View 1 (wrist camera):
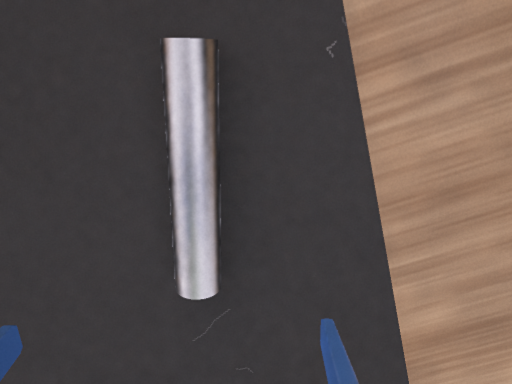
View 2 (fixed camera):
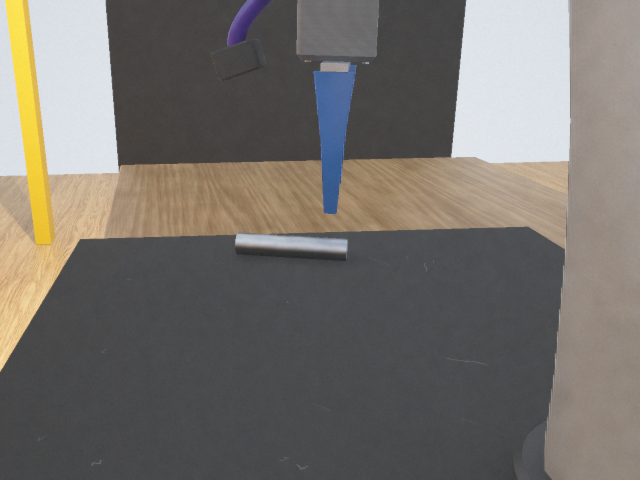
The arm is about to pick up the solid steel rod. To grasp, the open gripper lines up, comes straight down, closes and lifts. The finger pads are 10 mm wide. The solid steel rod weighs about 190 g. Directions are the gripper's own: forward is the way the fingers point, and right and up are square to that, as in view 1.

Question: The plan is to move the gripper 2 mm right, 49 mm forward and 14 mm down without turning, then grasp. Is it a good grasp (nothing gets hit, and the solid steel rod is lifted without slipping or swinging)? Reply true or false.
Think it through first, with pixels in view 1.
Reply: Open fingertips: (99, 284) and (306, 280)
Their height above the table: 5 mm
Way in: clear.
The fingers overlap it by 14 mm from their tips.
Width at the pads: 18 mm
Once gripped, the pads press on it head-on.
Weight: about 190 g
Center of mass: (194, 176), 46 mm horizontally from the middle of where it's gripped
The pads can hold that.
Answer: true

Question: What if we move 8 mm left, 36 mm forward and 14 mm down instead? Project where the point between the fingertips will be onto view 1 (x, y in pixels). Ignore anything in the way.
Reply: (173, 299)

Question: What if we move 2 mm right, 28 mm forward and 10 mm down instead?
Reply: (195, 304)
